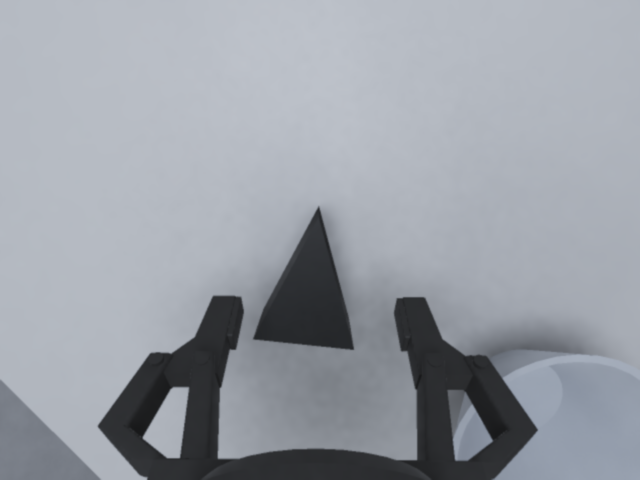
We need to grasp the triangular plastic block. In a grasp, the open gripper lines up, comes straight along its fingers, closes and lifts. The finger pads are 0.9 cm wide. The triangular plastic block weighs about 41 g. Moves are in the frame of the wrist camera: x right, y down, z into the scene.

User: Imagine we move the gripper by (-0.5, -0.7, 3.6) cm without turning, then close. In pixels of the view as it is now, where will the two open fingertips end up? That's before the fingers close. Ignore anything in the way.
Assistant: (248, 276) and (370, 277)

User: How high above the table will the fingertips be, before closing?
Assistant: 1.1 cm

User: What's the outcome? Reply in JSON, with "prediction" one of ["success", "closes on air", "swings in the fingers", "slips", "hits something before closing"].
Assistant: {"prediction": "success"}

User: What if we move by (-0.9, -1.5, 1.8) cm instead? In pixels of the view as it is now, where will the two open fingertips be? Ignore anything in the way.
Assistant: (230, 262) and (366, 263)

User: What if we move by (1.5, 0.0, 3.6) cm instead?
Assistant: (287, 291) and (409, 292)
